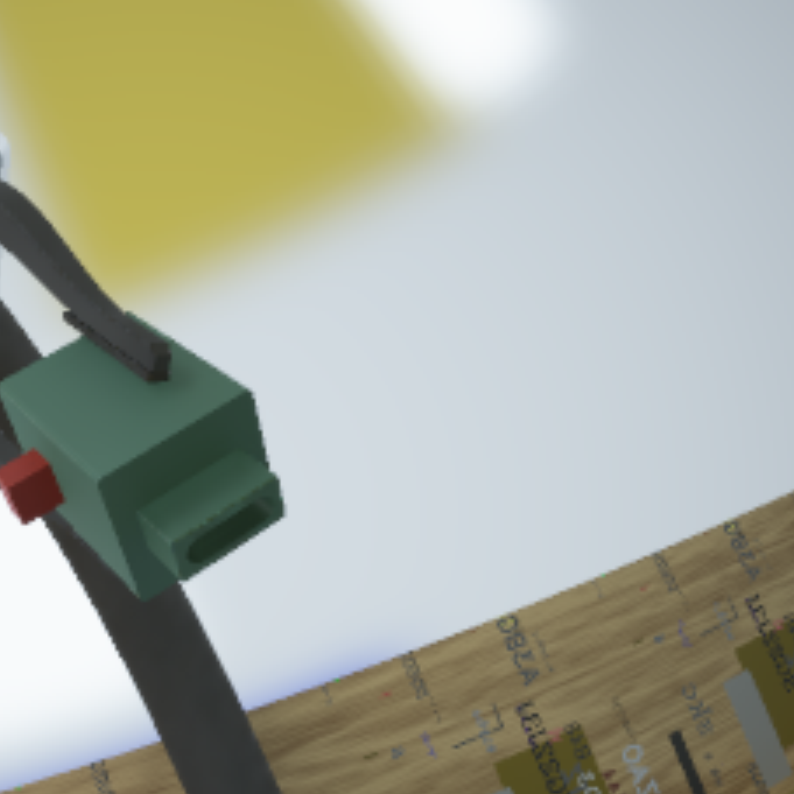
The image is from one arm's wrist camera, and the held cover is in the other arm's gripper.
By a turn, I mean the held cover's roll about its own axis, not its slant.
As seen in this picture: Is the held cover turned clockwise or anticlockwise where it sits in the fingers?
Anticlockwise
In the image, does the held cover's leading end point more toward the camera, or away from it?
Toward
